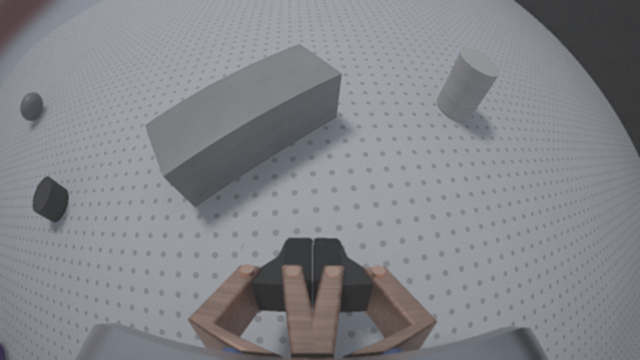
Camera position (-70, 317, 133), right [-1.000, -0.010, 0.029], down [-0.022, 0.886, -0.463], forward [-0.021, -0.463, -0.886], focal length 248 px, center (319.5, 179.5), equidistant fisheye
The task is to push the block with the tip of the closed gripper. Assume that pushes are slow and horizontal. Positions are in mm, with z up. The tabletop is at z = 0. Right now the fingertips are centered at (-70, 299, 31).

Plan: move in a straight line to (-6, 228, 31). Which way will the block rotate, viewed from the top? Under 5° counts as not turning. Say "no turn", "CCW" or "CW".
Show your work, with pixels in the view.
The push goes from (312, 254) to (206, 121).
In the view, it goes mostly up.
The center of mass is at (246, 117). Projected to the push's height, it's at (242, 105).
The push's line passes left of the center of mass.
Pushing up, left of the center of mass, turns it clockwise.
Answer: CW

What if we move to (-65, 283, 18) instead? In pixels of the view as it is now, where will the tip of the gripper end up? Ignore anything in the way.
(303, 226)

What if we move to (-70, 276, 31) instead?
(313, 202)
